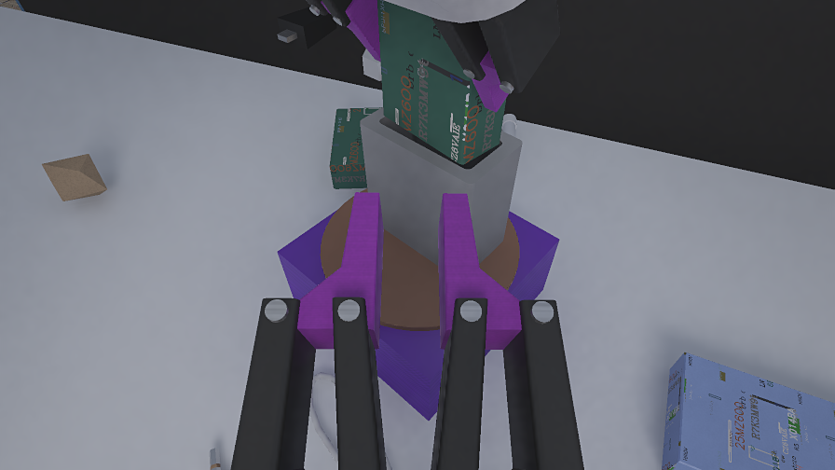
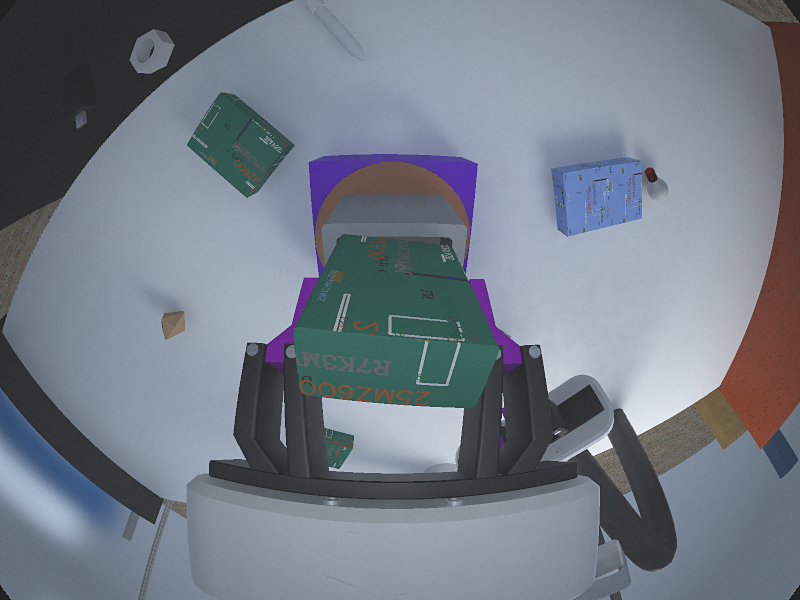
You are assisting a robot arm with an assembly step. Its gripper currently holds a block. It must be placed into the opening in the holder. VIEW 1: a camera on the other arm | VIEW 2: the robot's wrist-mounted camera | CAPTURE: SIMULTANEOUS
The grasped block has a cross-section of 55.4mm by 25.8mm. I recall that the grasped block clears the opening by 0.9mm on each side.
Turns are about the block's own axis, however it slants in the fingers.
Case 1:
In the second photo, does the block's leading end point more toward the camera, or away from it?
Away

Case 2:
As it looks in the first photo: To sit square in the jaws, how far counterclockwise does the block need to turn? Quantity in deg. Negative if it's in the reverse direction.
6

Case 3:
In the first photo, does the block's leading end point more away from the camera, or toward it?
Away
